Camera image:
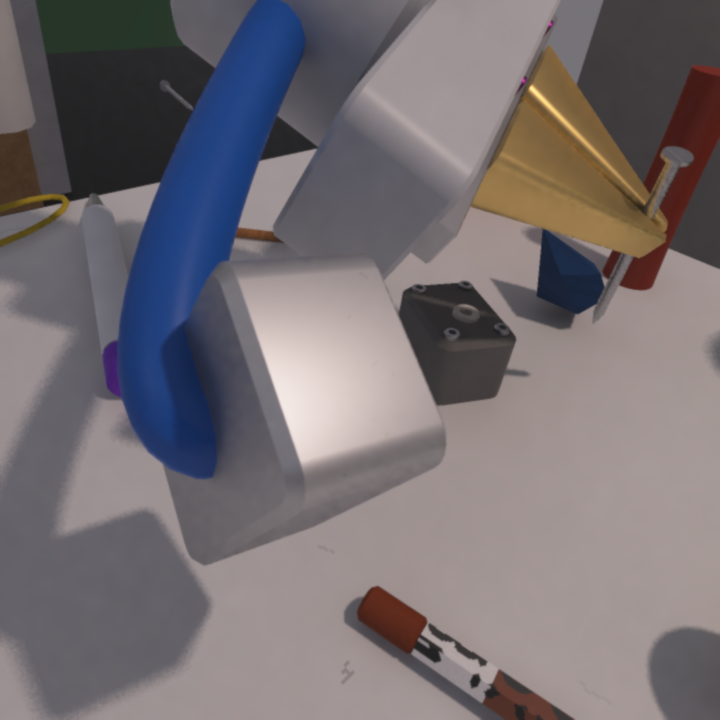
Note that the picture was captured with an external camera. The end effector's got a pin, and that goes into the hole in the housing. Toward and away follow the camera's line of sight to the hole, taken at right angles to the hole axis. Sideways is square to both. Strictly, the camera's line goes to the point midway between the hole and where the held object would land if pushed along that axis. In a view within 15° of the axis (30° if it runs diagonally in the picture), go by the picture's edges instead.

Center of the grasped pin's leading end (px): [593, 323]
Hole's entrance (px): [466, 311]
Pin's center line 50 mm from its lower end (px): [656, 196]
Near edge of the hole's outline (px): [465, 314]
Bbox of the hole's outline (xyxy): [460, 307, 472, 314]
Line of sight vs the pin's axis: 48°
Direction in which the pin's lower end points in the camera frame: [-0.03, 0.63, 0.78]
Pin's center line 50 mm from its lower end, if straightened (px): [656, 177]
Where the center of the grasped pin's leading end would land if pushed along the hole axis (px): [590, 329]
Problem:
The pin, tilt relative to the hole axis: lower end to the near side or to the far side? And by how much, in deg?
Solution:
Far side, 14°
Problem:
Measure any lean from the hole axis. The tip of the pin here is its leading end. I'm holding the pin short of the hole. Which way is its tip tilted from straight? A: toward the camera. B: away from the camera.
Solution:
B
